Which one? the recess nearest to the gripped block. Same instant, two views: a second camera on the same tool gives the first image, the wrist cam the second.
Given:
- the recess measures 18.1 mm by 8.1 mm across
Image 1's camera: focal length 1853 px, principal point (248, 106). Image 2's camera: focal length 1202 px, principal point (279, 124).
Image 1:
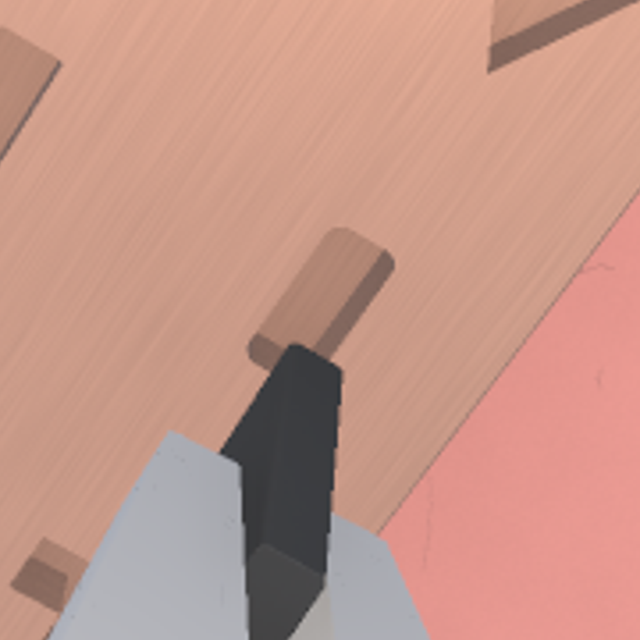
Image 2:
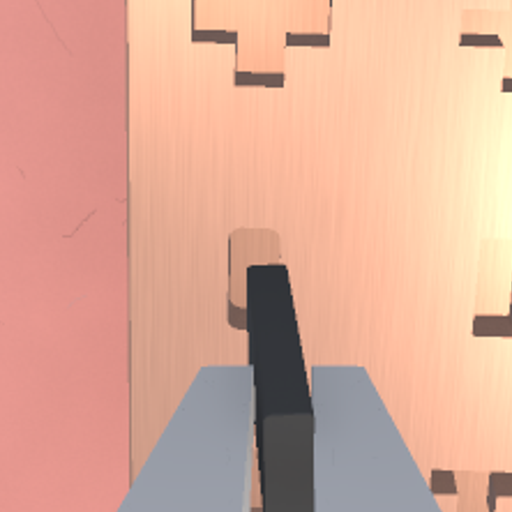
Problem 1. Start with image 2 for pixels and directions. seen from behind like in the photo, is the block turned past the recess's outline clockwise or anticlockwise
anticlockwise
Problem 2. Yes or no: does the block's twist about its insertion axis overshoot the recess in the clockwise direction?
No
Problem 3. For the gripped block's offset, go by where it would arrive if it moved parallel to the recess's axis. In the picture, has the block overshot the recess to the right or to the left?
It has overshot to the right.
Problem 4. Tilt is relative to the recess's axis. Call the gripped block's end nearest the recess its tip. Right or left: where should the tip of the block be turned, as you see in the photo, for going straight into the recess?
right
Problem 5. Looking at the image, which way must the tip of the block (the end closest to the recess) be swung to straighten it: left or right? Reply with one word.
right
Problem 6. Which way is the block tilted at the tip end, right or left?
Left
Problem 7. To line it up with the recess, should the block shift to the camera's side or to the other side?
the other side
